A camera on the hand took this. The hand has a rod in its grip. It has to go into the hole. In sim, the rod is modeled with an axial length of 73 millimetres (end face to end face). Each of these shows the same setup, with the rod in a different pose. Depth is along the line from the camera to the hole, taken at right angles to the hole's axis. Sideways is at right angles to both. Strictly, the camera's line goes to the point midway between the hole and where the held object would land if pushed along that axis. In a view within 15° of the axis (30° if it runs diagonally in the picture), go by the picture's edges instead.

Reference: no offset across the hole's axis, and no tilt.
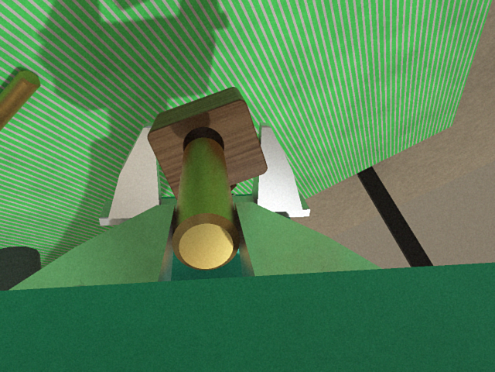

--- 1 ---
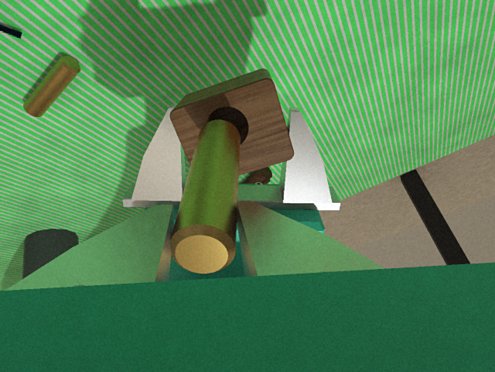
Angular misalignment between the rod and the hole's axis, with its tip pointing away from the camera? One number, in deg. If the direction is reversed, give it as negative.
-8.9

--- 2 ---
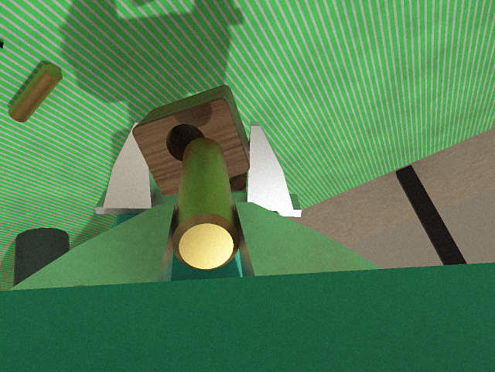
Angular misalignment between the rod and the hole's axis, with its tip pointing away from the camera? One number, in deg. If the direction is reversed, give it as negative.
3.5
